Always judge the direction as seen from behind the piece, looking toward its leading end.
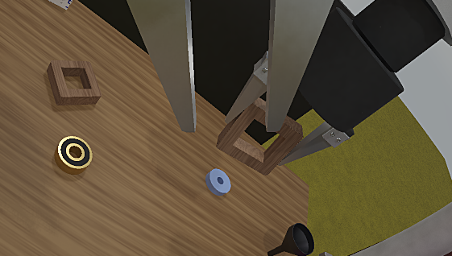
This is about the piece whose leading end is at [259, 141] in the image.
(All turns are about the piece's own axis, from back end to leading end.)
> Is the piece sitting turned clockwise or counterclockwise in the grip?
Clockwise
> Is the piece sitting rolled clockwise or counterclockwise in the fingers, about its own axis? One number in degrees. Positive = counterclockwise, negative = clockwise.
-9
